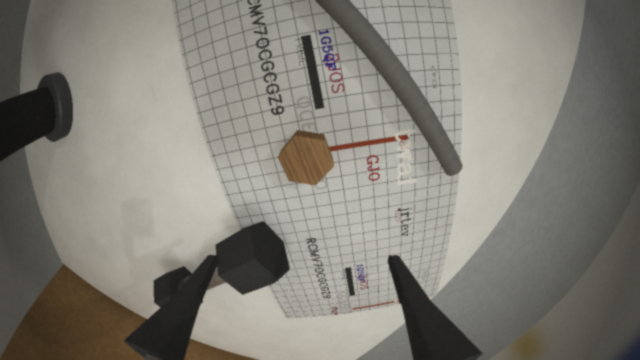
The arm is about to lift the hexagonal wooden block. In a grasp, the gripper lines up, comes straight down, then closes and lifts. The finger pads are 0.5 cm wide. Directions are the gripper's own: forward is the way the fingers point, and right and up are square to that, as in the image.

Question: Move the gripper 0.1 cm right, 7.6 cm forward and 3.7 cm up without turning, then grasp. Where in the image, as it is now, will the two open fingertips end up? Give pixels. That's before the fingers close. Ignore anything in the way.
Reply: [242, 156] and [371, 153]

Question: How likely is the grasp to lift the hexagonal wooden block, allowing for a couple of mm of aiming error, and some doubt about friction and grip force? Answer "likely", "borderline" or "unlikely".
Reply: likely
